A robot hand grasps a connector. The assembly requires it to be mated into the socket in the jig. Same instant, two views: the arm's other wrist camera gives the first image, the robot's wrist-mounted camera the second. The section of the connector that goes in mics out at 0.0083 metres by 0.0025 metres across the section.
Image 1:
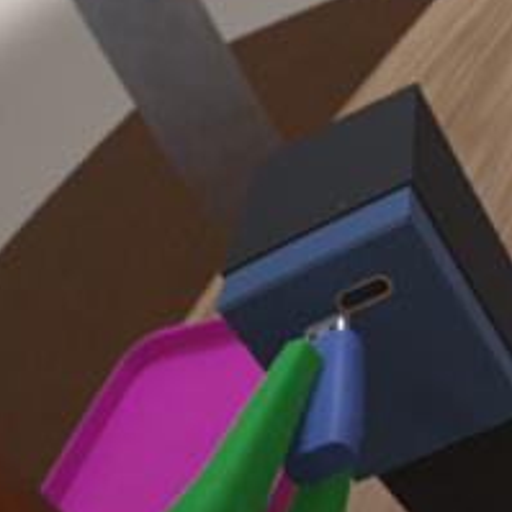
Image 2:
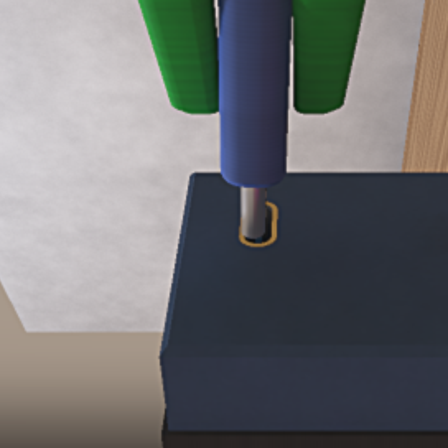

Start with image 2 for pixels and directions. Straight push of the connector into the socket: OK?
No. Tilt the connector's tail end 3 deg left, pivoting on its tip. Shift the connector 0.0005 m right and 0.0065 m away from the camera. Then slide it straight in.
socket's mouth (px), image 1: (364, 294)
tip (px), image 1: (327, 324)
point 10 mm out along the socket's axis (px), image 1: (361, 330)
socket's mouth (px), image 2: (258, 223)
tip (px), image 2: (253, 219)
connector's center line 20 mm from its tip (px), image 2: (256, 30)
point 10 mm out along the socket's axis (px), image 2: (255, 142)
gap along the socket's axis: 0.0044 m
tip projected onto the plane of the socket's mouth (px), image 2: (255, 254)
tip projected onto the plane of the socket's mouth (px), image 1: (329, 309)
